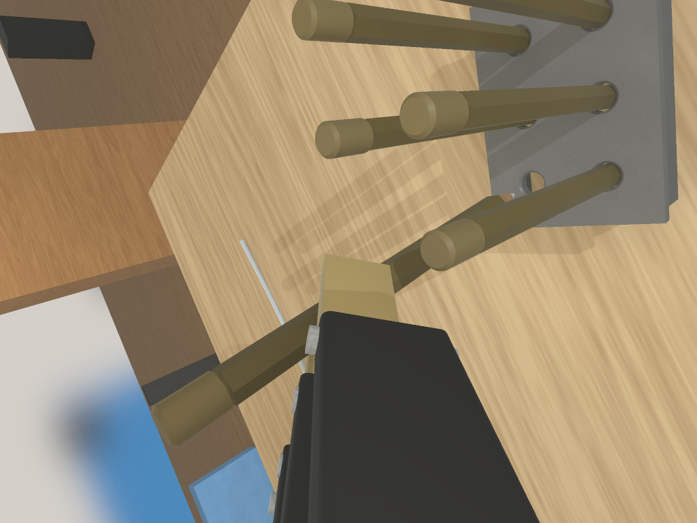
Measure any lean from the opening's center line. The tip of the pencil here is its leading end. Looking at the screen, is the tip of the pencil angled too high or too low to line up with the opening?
Too high

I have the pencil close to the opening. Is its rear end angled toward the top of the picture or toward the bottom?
Bottom

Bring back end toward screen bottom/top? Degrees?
Toward screen top, 8°

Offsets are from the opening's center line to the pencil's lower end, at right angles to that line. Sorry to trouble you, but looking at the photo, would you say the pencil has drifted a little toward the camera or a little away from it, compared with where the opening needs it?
toward

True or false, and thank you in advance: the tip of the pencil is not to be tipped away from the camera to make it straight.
False
